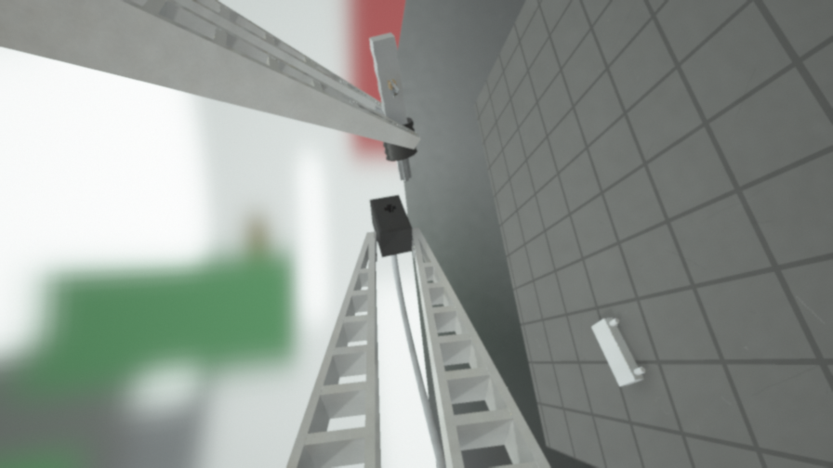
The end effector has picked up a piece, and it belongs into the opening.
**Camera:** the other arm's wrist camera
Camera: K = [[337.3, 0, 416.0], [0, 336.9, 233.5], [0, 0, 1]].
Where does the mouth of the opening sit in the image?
(390, 208)

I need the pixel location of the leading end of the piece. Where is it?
(405, 178)

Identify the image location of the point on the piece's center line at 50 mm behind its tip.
(384, 50)

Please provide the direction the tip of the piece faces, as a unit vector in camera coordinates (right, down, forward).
[0.11, 0.67, 0.74]

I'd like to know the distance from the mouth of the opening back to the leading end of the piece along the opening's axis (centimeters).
1.6 cm

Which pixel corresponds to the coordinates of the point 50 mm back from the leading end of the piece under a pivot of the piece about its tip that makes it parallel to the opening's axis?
(404, 47)

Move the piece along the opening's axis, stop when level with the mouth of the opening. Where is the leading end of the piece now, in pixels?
(405, 206)

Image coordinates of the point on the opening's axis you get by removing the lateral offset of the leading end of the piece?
(388, 179)

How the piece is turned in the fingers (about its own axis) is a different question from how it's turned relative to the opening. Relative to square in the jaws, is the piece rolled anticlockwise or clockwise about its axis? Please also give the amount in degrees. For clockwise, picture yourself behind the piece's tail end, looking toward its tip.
Can't tell exactly from this view: somewhere between 27 deg clockwise and 6 deg anticlockwise. A closer look or another angle would help.

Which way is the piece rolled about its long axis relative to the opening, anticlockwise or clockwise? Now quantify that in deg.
Hard to tell from this view: somewhere between 4 deg clockwise and 29 deg anticlockwise. A closer look or another angle would help.

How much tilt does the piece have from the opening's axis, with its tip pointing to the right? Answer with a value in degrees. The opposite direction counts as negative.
7

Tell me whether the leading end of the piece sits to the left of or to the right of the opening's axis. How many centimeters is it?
right, 0.7 cm

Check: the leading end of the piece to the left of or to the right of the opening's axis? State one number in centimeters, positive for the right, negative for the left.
0.7

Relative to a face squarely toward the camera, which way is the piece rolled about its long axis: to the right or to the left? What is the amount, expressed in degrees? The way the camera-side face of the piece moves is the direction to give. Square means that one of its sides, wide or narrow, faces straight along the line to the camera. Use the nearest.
Unclear from this view: somewhere between 10 deg left and 23 deg right. A closer look or another angle would help.
